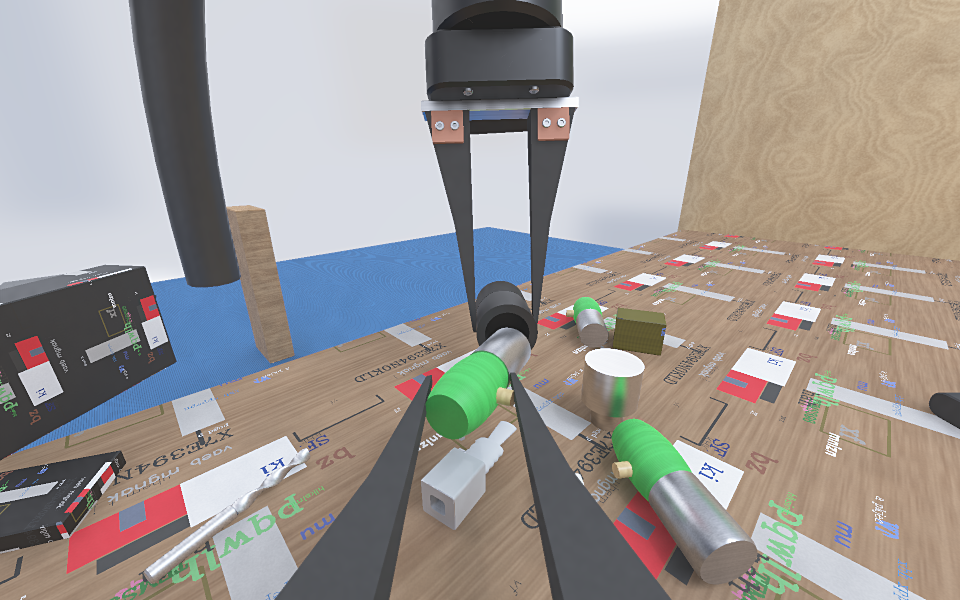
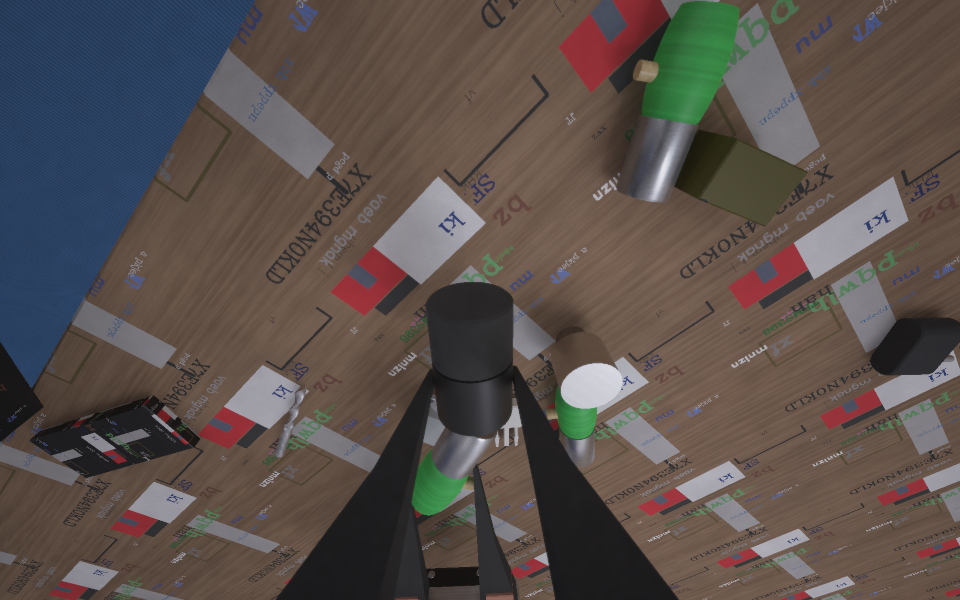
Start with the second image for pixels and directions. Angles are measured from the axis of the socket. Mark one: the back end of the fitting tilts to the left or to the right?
left
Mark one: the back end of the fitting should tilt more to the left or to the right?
right
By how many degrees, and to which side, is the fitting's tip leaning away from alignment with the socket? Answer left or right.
27.3 degrees, right
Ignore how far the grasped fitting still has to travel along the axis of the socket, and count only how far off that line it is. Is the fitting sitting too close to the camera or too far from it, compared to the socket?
Too far
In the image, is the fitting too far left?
No
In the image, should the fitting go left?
Yes
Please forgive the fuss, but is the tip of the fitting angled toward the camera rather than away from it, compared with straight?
Yes
